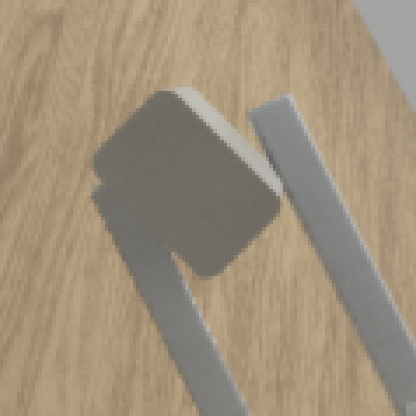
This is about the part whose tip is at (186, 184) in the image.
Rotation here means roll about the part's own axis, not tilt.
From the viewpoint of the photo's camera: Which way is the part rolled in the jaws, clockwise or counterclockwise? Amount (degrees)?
Counterclockwise, 19°
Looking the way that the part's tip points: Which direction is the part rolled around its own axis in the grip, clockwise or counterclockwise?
Clockwise
